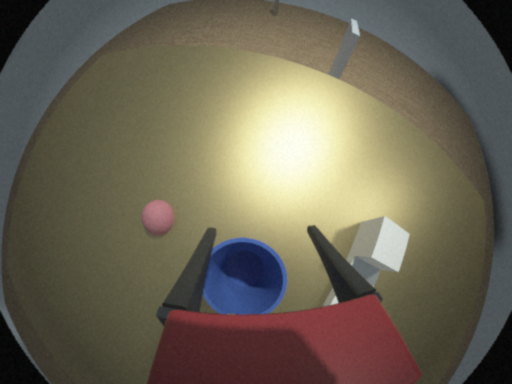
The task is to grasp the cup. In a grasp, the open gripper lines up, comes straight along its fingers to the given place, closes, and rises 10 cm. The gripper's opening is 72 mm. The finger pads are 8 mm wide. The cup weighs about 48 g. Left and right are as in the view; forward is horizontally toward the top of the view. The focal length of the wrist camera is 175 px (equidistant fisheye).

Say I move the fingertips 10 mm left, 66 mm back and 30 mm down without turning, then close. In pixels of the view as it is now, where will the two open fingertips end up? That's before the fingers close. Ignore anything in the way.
(212, 298) and (287, 297)

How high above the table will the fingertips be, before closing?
48 mm

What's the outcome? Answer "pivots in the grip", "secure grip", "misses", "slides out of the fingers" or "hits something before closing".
slides out of the fingers
